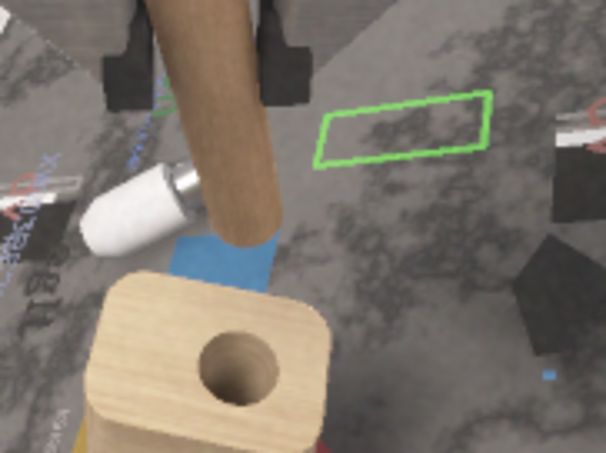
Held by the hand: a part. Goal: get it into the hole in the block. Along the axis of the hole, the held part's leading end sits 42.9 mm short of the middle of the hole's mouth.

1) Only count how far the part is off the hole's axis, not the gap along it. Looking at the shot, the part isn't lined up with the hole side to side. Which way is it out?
Left
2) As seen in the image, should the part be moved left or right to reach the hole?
Right
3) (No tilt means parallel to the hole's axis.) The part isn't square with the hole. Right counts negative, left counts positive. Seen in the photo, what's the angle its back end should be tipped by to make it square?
-9°
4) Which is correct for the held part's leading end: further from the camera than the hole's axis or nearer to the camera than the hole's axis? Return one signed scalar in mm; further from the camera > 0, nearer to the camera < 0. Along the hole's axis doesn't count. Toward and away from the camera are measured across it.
+2.6
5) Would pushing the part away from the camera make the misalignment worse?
Yes
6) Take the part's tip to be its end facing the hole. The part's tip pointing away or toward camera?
away
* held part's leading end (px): x=246, y=213
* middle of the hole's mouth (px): x=238, y=367
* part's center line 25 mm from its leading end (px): x=227, y=130
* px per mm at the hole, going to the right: 5.7
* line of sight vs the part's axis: 26°
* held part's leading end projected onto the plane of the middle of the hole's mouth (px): x=224, y=351
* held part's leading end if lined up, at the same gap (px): x=262, y=231
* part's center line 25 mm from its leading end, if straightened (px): x=263, y=105
